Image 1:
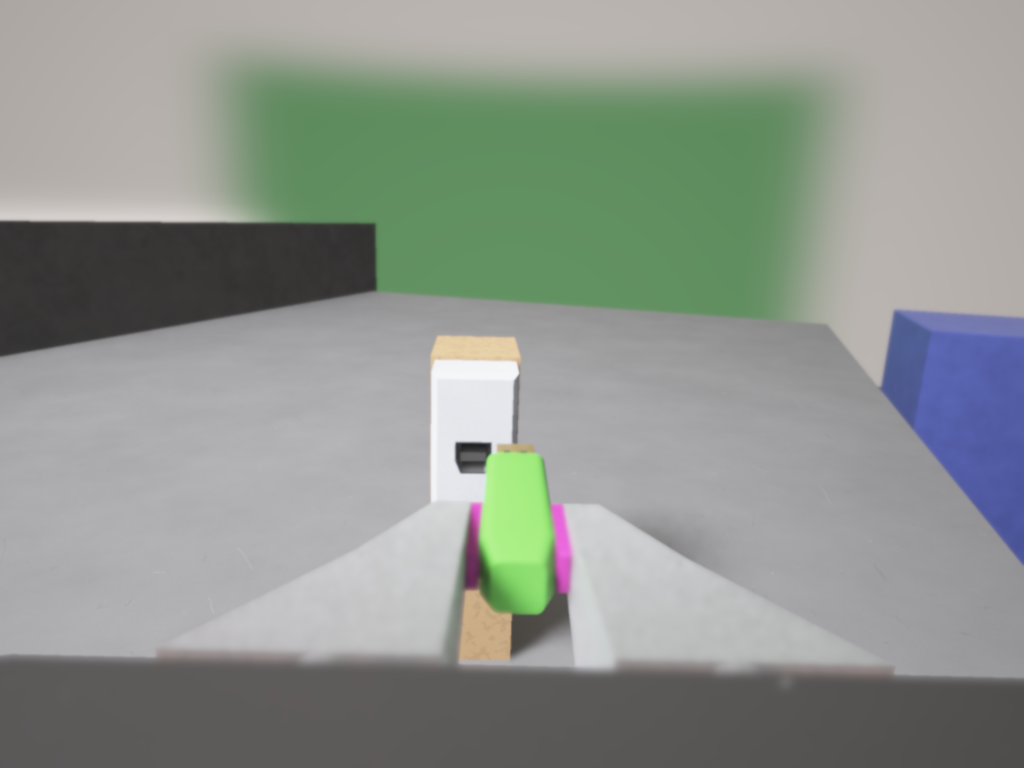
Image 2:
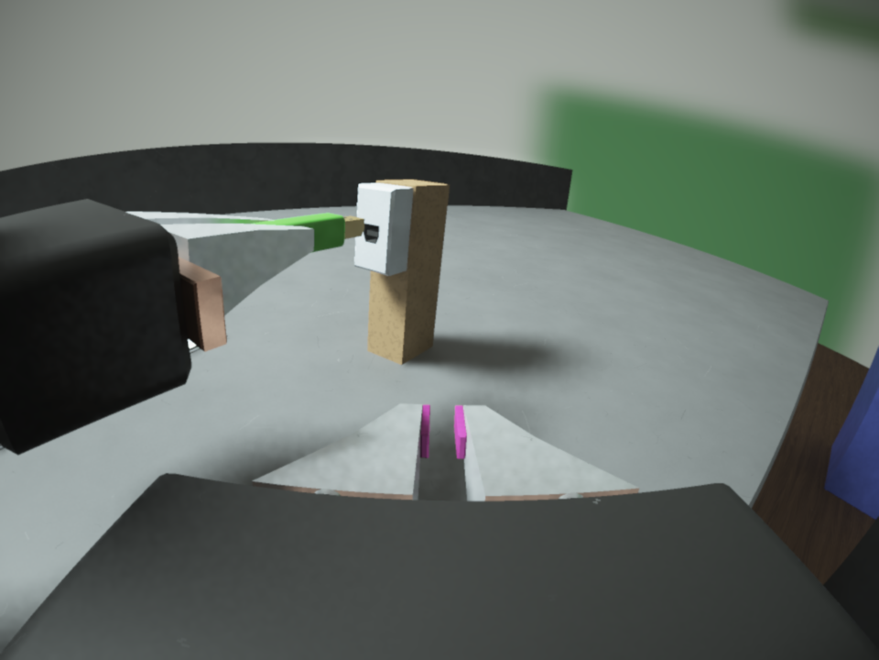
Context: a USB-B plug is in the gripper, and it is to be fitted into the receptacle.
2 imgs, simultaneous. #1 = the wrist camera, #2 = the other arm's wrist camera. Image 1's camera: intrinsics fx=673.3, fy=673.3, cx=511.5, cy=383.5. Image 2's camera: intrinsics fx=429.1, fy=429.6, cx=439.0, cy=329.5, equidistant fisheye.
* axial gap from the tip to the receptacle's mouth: 19.7 mm
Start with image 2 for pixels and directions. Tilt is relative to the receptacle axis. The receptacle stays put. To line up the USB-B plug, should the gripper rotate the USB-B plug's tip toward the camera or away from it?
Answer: Rotate the tip 2.3° away from the camera.
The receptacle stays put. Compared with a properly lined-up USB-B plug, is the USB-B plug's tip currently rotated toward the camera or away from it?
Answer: The tip is rotated 2.3° toward the camera.
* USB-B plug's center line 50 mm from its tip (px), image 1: (517, 577)
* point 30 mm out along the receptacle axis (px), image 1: (471, 508)
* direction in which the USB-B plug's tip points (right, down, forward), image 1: [-0.01, -0.24, 0.97]
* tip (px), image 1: (514, 459)
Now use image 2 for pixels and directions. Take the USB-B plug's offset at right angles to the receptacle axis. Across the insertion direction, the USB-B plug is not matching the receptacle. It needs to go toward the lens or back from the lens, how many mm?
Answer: Back from the lens, 10.7 mm.
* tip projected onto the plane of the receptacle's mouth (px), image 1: (510, 431)
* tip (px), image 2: (357, 226)
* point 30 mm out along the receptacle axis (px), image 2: (322, 243)
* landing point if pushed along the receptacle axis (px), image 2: (388, 221)
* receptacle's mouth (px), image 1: (473, 457)
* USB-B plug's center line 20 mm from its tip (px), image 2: (319, 232)
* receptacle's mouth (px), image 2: (371, 233)
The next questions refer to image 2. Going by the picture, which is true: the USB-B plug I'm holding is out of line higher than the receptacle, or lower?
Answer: higher
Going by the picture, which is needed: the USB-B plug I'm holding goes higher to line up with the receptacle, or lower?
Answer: lower
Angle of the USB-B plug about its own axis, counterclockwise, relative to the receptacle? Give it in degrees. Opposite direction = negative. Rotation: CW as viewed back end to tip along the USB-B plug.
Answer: 0.0
